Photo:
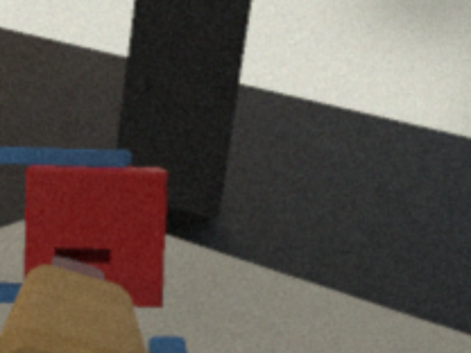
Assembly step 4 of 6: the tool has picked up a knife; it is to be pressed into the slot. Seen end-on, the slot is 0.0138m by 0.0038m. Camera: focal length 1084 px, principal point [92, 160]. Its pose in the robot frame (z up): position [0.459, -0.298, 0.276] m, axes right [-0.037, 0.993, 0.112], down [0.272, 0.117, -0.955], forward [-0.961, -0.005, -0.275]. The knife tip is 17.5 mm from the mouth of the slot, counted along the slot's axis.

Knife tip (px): [77, 263]
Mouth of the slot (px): [82, 255]
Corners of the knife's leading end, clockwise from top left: [63, 257], [92, 266], [91, 269], [62, 260]
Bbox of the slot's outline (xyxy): [54, 247, 110, 264]
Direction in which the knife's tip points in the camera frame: [-0.01, -0.01, 1.00]
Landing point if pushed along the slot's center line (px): [79, 255]
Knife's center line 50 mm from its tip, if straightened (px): [71, 295]

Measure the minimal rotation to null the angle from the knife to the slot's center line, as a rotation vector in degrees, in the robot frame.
[0, 0, -1]

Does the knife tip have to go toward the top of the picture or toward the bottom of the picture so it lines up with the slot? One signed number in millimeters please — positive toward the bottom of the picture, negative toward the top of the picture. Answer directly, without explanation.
0.0

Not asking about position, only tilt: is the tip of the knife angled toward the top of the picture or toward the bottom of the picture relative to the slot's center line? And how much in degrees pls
0°

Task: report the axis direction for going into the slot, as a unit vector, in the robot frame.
[-0.97, 0.00, -0.25]

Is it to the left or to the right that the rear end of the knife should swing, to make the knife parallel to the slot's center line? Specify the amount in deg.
Left, 1°

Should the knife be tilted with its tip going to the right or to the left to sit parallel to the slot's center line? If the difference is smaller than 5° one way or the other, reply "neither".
neither

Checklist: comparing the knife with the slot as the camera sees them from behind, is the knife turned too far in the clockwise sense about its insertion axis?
Yes

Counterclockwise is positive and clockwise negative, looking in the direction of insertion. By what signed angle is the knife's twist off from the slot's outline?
-15°
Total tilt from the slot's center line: 1°
